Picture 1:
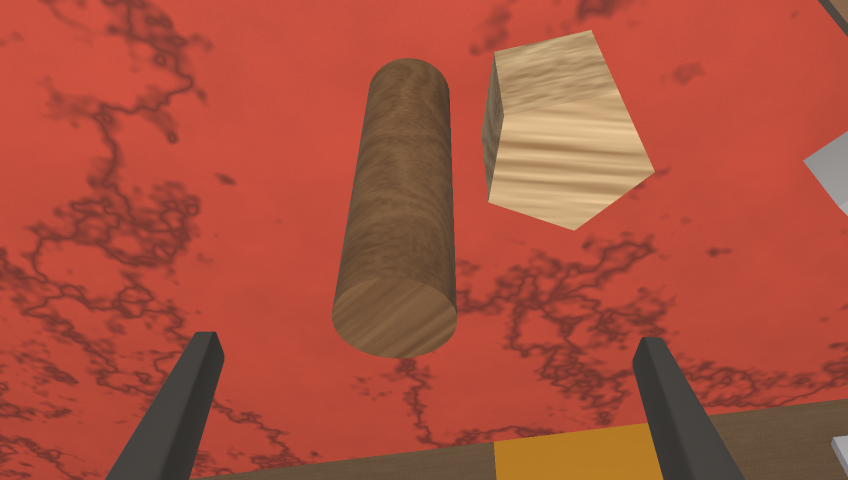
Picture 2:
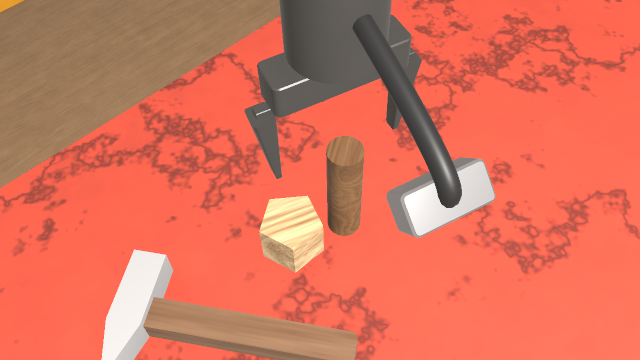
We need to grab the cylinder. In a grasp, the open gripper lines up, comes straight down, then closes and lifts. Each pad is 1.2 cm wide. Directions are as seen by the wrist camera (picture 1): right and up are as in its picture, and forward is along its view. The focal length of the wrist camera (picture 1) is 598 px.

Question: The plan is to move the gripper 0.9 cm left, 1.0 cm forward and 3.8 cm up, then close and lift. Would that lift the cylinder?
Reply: No.

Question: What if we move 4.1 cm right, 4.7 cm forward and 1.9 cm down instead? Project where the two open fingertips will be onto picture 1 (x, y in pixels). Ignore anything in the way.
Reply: (397, 377) and (712, 382)

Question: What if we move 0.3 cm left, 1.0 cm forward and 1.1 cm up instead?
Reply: (223, 295) and (613, 300)

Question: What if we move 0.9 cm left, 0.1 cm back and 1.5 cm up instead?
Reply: (182, 283) and (599, 288)

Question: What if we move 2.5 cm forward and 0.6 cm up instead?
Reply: (249, 308) and (606, 313)
